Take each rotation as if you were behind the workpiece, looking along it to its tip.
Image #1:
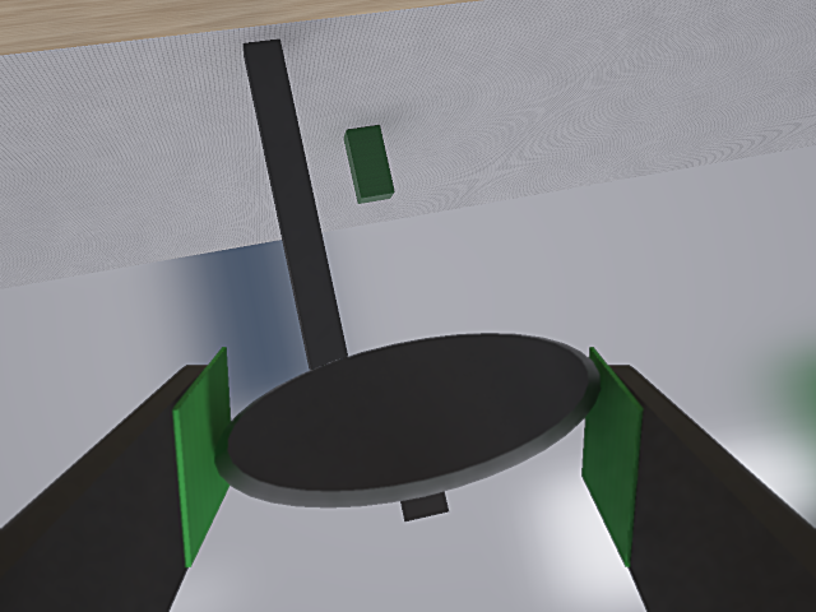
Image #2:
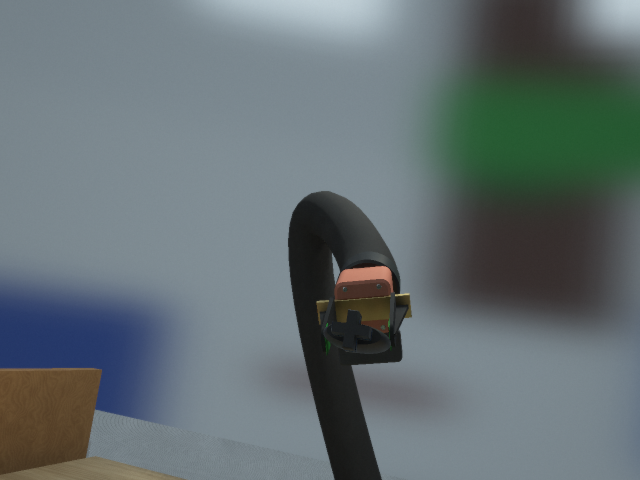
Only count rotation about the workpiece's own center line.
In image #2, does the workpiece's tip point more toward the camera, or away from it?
toward
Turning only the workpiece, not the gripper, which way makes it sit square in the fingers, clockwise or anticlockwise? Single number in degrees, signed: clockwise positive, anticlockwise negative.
12.5
